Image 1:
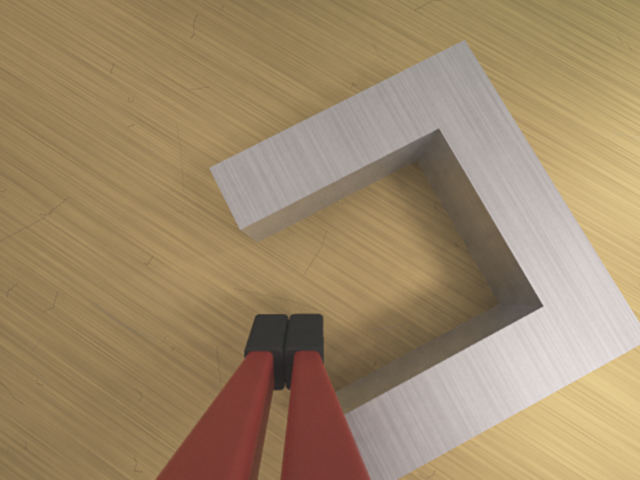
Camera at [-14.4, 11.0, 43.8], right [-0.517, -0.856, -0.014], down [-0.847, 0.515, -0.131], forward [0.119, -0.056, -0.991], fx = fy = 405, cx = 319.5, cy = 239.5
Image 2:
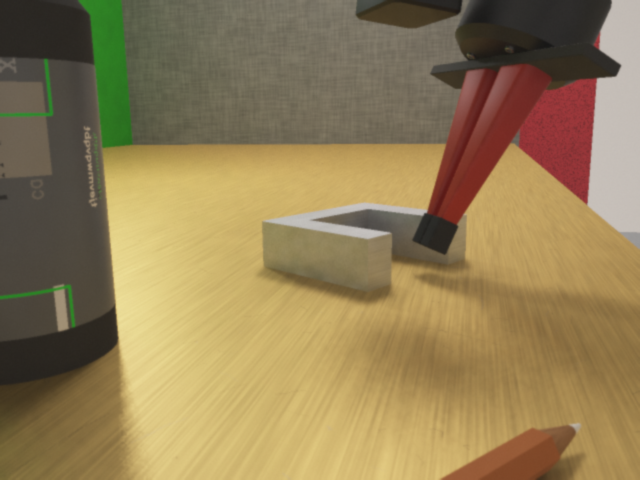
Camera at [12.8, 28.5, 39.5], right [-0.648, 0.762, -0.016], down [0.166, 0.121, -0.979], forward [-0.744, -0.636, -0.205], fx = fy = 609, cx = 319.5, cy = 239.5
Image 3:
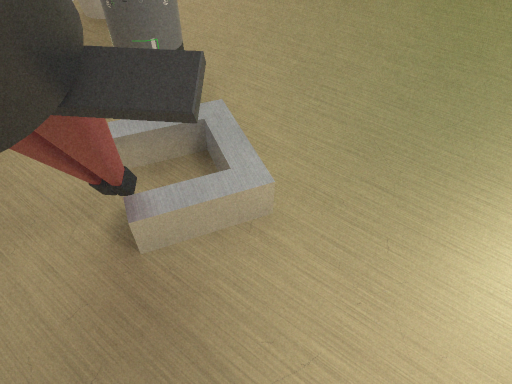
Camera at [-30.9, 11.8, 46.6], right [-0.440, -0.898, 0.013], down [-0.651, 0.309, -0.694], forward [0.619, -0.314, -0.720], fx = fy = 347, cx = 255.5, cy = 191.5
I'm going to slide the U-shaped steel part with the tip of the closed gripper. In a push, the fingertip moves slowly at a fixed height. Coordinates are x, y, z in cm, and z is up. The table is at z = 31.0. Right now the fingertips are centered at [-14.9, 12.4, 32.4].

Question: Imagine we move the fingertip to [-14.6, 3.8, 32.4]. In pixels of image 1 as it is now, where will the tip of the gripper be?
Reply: [542, 169]

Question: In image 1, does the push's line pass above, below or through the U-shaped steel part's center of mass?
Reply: Through it

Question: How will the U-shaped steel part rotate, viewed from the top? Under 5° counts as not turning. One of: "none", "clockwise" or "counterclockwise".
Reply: none

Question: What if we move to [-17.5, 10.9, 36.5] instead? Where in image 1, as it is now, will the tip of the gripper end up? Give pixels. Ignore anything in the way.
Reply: [425, 443]

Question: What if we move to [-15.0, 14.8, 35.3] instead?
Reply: [179, 414]
